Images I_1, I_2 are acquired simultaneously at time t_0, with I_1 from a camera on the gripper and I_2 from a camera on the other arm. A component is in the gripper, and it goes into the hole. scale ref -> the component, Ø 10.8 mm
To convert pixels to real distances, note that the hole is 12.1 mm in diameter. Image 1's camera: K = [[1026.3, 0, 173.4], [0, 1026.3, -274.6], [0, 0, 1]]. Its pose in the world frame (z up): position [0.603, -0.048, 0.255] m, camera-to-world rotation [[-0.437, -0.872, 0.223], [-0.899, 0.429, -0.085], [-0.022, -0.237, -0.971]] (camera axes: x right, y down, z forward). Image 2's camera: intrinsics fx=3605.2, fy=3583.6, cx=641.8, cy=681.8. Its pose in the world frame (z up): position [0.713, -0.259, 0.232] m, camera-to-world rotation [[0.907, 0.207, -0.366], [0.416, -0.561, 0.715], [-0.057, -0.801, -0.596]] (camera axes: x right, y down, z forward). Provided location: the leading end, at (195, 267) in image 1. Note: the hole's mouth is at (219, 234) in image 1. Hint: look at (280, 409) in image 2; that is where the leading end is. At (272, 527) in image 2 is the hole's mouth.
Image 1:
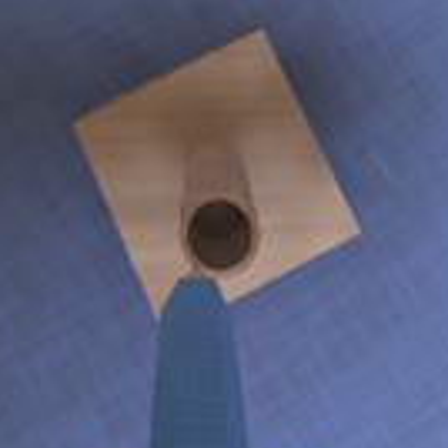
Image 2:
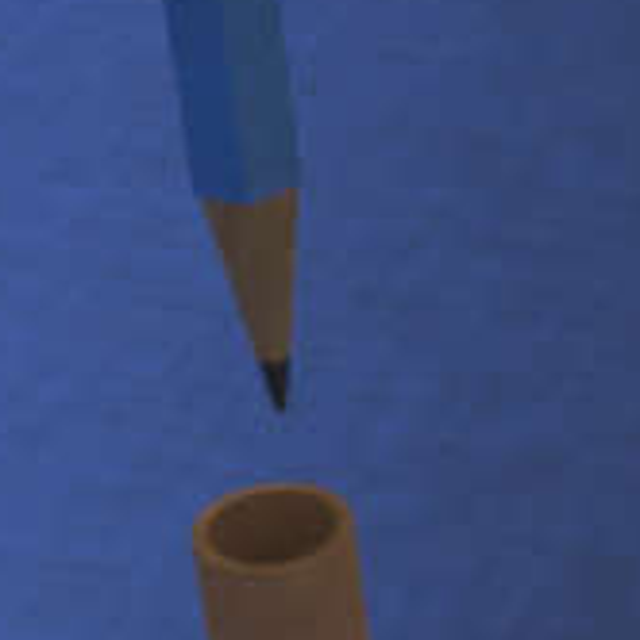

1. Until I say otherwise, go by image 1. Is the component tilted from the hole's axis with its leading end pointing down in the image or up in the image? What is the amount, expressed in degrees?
0 deg
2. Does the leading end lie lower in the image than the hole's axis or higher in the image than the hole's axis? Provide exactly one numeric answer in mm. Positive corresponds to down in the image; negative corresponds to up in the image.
+3.3
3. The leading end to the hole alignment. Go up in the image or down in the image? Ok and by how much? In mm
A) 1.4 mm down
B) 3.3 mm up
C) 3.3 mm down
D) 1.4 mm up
B
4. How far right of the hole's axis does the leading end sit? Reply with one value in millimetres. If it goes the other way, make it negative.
-4.5
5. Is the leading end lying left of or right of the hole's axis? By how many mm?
Left, 4.5 mm
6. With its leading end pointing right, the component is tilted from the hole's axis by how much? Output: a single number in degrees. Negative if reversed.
0
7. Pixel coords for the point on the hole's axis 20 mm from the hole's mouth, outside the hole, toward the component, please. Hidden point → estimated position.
(222, 264)
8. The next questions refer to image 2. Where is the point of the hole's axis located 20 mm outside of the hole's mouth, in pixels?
(245, 339)
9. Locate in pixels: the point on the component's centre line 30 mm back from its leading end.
(238, 115)
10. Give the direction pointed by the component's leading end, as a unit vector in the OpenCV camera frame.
[0.06, 0.80, 0.60]
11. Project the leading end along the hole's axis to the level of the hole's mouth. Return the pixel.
(292, 493)
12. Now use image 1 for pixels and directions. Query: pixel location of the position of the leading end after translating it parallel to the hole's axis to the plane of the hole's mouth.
(195, 254)
